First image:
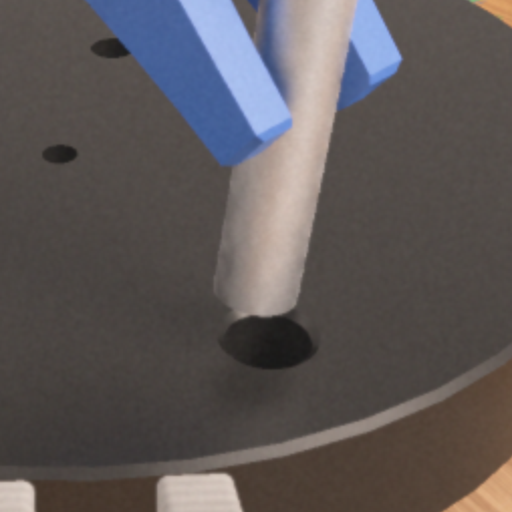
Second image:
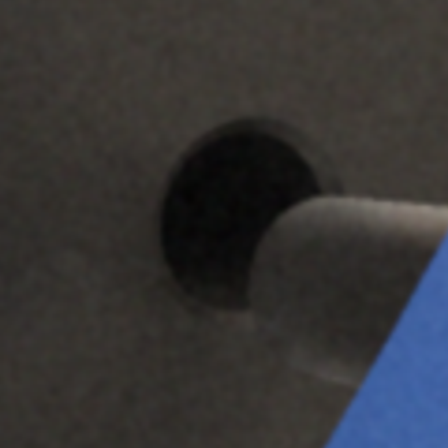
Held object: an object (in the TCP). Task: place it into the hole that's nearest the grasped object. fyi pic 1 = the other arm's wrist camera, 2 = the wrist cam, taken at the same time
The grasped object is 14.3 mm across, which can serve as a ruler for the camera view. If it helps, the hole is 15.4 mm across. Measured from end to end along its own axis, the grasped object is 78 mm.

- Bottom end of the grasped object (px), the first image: (255, 292)
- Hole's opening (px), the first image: (268, 335)
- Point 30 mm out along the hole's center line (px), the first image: (279, 192)
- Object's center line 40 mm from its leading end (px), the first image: (294, 74)
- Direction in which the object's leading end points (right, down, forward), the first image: [-0.09, 0.86, 0.50]
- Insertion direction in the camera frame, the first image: [0.01, 0.82, 0.58]
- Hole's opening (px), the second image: (255, 225)
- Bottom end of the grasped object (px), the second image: (332, 286)
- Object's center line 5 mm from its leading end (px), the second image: (366, 292)
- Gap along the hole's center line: 0.010 m
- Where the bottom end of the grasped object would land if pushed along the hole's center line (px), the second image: (260, 261)
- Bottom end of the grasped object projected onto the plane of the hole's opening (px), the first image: (251, 339)
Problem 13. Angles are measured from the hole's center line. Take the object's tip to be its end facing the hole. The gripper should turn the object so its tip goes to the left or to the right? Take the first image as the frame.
So the tip goes to the right.
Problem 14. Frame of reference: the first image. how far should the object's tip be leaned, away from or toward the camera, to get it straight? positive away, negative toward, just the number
+6°
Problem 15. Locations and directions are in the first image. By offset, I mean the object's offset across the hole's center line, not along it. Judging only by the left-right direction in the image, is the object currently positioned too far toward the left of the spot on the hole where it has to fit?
Yes
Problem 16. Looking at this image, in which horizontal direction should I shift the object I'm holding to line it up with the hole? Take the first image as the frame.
To the right.
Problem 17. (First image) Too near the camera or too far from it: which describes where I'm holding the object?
Too near the camera.
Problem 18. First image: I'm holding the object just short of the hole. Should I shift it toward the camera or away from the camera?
I should shift it away from the camera.
